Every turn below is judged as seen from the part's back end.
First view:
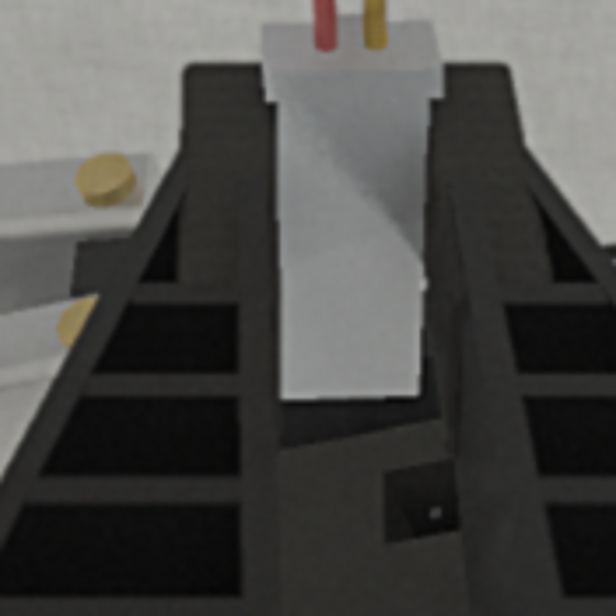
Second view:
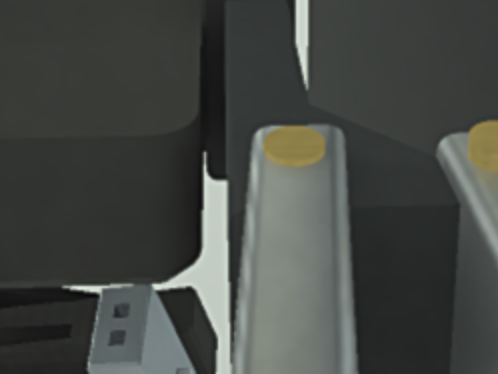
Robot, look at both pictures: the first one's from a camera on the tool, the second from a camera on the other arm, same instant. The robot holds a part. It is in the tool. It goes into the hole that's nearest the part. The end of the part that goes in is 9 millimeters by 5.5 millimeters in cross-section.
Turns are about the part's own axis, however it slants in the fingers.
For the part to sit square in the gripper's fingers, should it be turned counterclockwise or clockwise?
Clockwise

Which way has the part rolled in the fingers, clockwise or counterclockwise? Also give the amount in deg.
2 degrees counterclockwise
